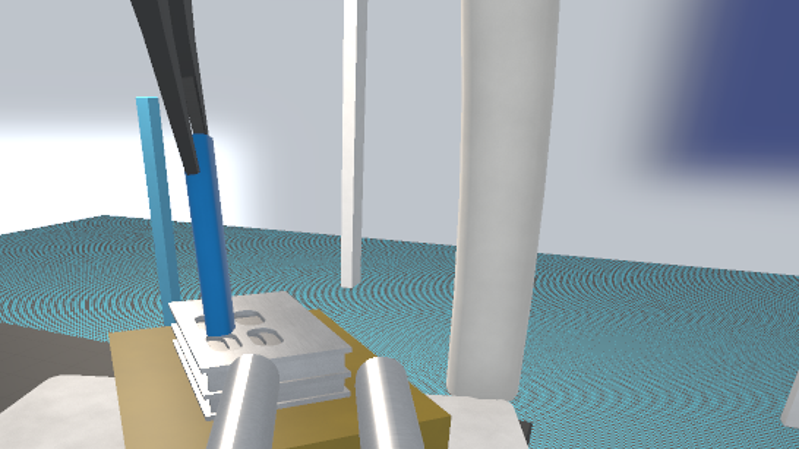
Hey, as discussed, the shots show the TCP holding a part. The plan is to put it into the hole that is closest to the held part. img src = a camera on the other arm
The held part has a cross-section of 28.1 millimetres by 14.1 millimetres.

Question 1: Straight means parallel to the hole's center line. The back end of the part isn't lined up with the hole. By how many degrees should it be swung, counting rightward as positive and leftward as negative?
+2°

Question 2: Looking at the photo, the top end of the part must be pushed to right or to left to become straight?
right

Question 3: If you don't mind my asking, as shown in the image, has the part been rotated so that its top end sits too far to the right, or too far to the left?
Its top end sits 2° too far to the left.

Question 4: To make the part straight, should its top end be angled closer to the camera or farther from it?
It should be angled closer to the camera.

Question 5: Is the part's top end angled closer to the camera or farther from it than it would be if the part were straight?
It's angled farther from the camera.

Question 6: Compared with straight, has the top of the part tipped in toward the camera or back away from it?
It has tipped 8 degrees back away from the camera.
